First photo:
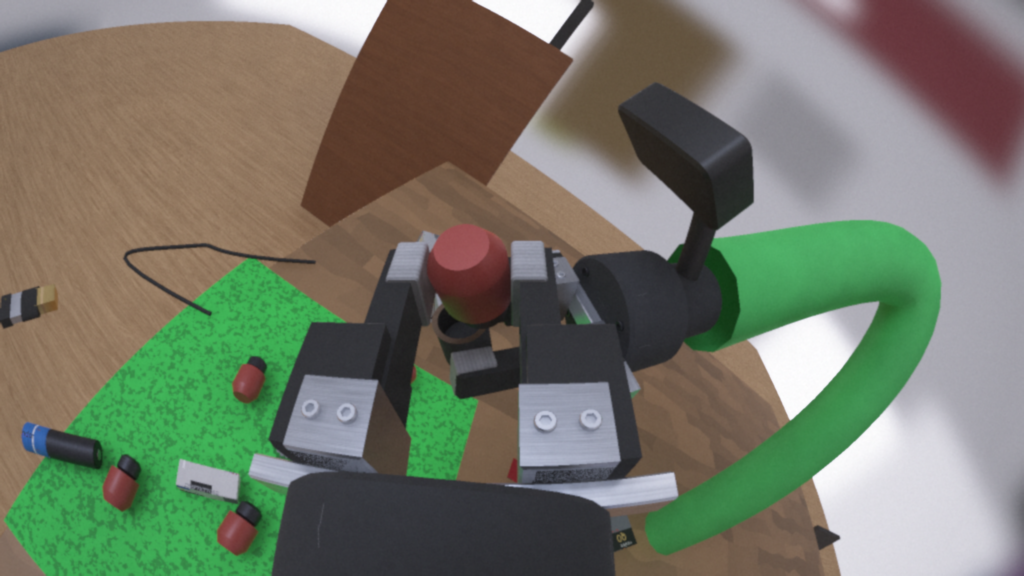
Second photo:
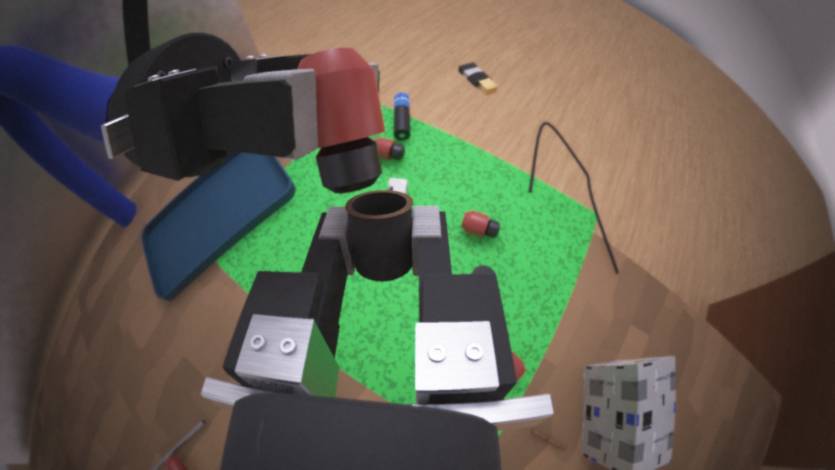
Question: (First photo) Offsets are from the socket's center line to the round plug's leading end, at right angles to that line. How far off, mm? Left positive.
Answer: -9.5 mm

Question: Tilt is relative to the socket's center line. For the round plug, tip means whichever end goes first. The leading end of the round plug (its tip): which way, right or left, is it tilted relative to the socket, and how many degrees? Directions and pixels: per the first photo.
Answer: Right, 6°

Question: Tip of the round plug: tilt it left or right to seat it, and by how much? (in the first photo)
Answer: Left by 6°

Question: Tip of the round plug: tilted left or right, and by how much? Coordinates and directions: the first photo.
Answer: Right by 6°

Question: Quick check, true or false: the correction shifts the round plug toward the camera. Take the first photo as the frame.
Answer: False

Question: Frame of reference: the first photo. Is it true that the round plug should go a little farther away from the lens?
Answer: Yes

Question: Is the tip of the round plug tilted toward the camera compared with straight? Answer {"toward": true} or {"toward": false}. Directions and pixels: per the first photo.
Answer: {"toward": false}

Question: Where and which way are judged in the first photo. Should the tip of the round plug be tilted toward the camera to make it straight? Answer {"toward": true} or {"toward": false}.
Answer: {"toward": true}

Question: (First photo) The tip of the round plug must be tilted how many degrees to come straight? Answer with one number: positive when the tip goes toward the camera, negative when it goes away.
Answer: +9°
